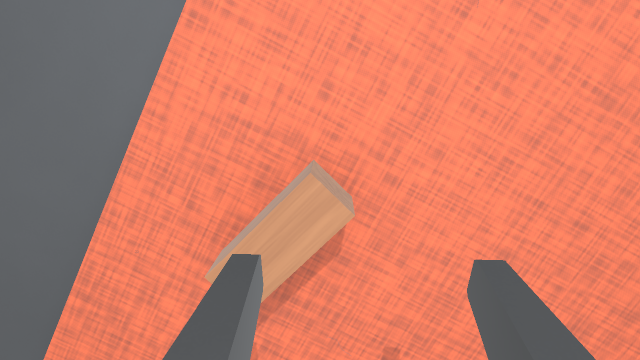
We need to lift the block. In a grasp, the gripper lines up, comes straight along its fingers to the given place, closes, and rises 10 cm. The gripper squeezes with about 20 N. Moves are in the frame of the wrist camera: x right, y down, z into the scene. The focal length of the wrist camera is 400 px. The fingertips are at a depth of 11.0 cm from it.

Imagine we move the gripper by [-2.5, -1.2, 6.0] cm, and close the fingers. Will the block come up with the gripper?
Yes

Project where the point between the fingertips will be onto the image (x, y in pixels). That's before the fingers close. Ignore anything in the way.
[291, 212]

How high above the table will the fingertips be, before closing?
1.2 cm
